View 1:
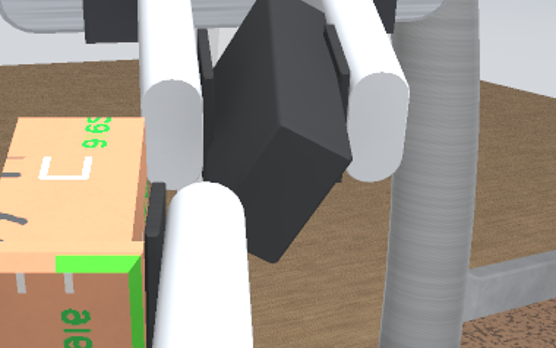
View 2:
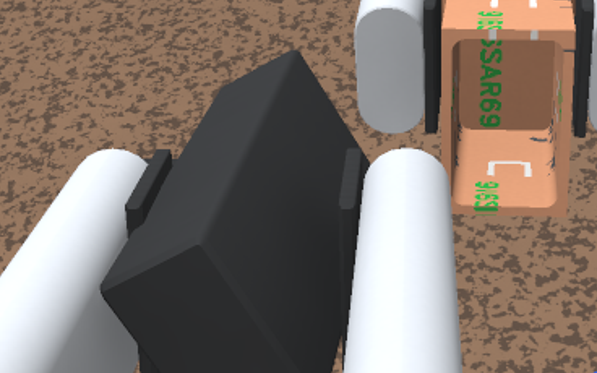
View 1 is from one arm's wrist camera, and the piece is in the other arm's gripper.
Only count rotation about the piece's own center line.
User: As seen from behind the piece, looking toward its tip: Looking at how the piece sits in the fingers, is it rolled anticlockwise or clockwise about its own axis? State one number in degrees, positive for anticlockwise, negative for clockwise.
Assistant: 30
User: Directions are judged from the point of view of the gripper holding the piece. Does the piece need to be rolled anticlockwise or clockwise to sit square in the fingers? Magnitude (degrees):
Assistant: 30° clockwise
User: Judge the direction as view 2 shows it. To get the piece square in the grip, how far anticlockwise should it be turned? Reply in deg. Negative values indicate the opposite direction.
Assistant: -30
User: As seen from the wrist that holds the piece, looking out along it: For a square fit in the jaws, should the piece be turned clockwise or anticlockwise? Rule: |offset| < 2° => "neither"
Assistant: clockwise
